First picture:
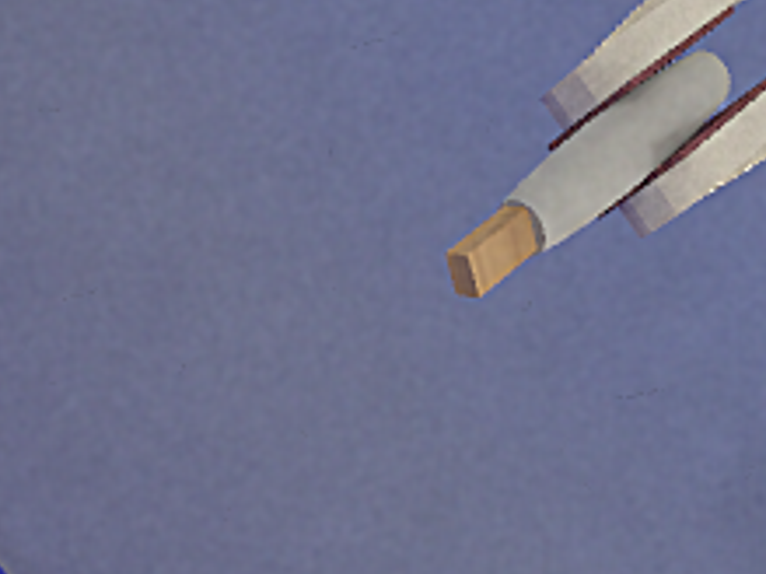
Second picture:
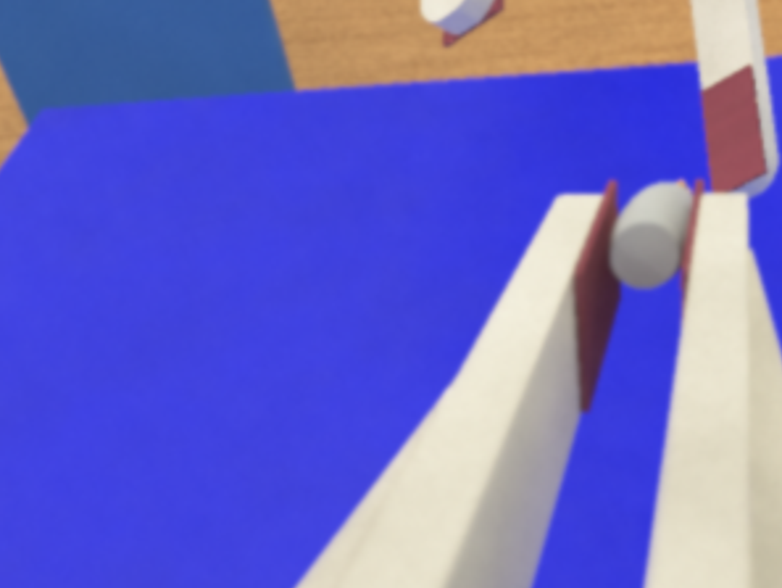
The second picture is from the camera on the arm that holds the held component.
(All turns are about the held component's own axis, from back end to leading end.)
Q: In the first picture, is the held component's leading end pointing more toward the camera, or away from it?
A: toward

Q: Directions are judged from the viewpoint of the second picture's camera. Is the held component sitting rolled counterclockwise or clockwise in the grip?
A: counterclockwise

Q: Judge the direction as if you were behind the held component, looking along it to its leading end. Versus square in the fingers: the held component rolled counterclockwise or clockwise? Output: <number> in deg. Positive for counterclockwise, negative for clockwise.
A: 31.5

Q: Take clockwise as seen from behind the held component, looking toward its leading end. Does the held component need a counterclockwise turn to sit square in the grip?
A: no

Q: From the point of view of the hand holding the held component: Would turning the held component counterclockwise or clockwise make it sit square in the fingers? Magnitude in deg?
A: clockwise, 31.5°
